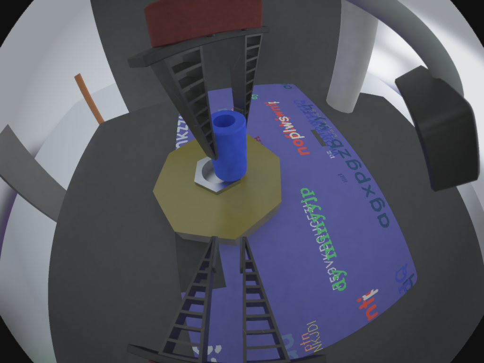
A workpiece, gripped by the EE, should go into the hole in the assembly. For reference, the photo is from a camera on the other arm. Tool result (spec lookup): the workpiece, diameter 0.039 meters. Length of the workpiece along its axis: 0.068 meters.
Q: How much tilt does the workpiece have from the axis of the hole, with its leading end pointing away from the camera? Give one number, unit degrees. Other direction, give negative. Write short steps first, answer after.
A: Leading end at (230, 167)
50 mm back along its center line: (226, 135)
If it were straight, that would be at (226, 135)
The difference has a component of 0.1 px away from the camera
At about 0.65 px/mm, that's 0.1 / 0.65 = 0.2 mm
Its upper end leans asin(0.2 / 50) = 0° that way
Final answer: 0

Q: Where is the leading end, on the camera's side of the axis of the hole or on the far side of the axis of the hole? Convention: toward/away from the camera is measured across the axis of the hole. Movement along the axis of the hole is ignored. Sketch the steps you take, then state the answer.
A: Leading end at (230, 167), hole at (217, 169)
Gap along the axis ≈ 3.7 mm
Pushed straight in, it lands at (230, 169)
Its miss has a component of 2.5 px towards the camera
Scale that way ≈ 0.64 px/mm
Offset = 2.5 / 0.64 = 3.9 mm
Final answer: Camera's side

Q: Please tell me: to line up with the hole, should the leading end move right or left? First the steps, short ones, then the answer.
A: Leading end at (230, 167), hole at (217, 169)
Gap along the axis ≈ 3.7 mm
Pushed straight in, it lands at (230, 169)
Its miss has a component of 12.9 px right
Scale that way ≈ 0.83 px/mm
Offset = 12.9 / 0.83 = 15.5 mm
Final answer: Left

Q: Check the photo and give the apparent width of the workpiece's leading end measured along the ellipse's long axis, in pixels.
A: 33

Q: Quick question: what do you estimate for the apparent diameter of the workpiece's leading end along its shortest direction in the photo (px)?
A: 25

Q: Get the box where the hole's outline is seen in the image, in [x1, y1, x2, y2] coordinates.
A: [201, 157, 233, 183]

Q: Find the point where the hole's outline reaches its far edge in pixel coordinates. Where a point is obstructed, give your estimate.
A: (215, 158)

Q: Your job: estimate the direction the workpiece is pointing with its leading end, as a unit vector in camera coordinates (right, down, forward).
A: [0.04, 0.57, 0.82]

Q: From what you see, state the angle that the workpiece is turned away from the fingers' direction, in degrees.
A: 0
